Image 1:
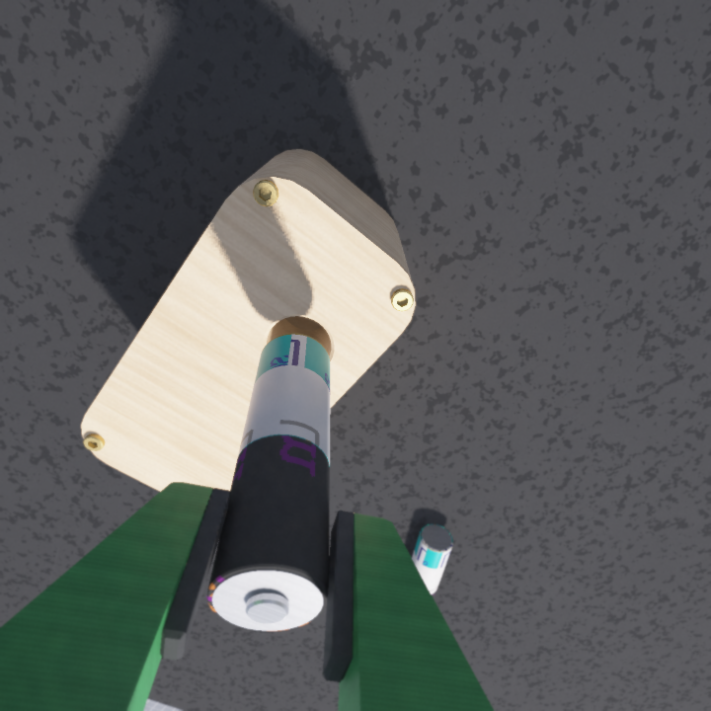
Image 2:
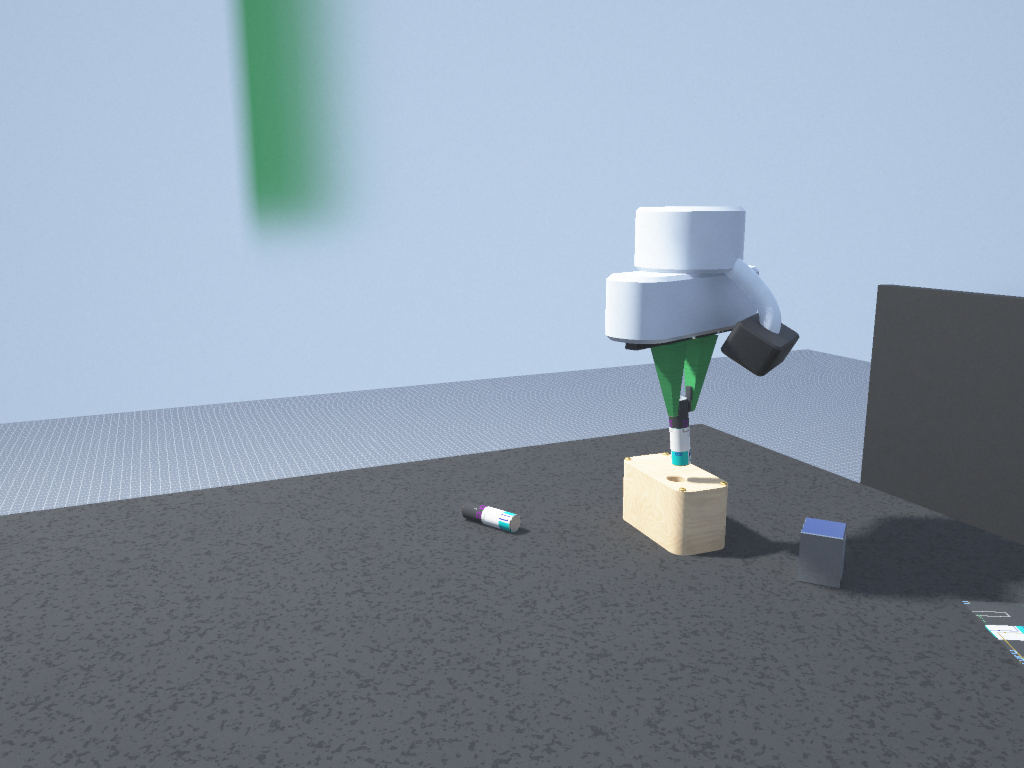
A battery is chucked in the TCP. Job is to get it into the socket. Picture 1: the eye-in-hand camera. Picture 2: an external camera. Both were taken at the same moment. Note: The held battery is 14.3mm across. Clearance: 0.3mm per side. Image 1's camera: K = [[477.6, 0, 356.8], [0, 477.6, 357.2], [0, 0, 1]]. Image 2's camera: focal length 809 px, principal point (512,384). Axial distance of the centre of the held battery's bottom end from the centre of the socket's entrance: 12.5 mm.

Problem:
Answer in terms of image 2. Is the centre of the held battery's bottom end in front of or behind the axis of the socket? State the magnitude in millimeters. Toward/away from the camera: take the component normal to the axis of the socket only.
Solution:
in front, 1.8 mm
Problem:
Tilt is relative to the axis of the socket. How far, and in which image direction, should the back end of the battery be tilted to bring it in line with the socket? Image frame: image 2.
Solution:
5° to the right
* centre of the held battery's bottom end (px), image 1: (295,362)
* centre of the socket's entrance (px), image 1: (298,347)
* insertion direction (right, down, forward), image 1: [0.00, -0.49, 0.87]
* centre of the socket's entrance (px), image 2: (676,478)
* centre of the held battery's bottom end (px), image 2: (681,463)
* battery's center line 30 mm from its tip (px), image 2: (679,424)
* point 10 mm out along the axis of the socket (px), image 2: (677,465)
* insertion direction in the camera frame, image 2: [0.00, 0.98, 0.21]
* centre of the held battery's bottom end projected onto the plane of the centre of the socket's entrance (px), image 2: (680,479)
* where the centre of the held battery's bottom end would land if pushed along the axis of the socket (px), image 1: (301,334)
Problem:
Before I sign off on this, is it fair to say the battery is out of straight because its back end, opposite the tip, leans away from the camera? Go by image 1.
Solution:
Yes
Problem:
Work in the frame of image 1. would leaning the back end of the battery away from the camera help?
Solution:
no
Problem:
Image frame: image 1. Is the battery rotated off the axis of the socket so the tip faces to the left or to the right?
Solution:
left
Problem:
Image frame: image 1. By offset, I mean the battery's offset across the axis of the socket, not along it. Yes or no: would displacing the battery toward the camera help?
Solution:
No
